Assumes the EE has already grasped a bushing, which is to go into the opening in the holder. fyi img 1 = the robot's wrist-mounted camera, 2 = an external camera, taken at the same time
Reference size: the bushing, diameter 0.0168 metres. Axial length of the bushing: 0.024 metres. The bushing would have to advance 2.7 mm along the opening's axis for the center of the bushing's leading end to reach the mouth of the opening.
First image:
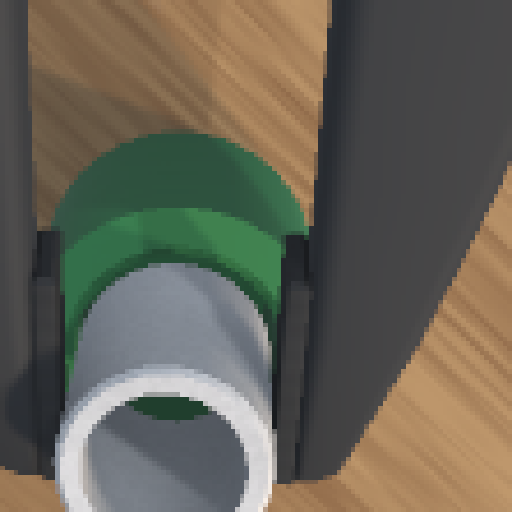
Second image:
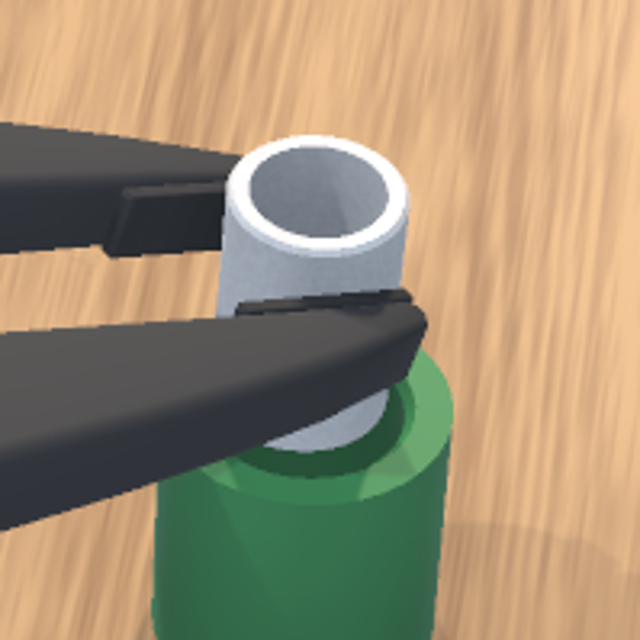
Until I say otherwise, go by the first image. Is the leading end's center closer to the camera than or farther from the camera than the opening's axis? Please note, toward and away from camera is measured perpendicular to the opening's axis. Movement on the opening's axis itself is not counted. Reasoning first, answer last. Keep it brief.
The first image: leading end at (174, 354), opening at (177, 358)
The second image: leading end at (298, 390), opening at (306, 404)
Let g be the gap along the axis, d the offset away from the first image's camera, and s the offset to the right in the first image
s ≈ -0.3 mm
In the first image it looks -0.3 mm out along the axis: 0.35 g + 0.94 d = -0.3
In the second image it looks 1.3 mm out along the axis: 0.74 g + 0.41 d + 0.53 s = 1.3
Solving: g = 2.7 mm, d = -1.3 mm
Answer: closer
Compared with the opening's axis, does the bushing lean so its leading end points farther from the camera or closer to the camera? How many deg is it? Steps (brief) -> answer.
If it were straight, the bushing would be seen about 20° from end-on
It's seen about 21° from end-on
Its rear end leans 21 - 20 = 1° farther from the camera, so its leading end points closer to the camera
Answer: 1 deg closer
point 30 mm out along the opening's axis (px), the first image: (175, 499)
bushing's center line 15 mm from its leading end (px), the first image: (168, 422)
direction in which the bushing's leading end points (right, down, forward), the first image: [0.05, -0.43, 0.90]
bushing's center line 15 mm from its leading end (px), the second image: (310, 270)
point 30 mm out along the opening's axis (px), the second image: (323, 158)
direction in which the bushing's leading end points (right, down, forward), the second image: [-0.04, 0.66, 0.75]
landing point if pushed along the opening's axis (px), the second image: (297, 411)
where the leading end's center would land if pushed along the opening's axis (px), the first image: (174, 343)
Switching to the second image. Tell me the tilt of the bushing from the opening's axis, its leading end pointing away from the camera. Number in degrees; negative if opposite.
1
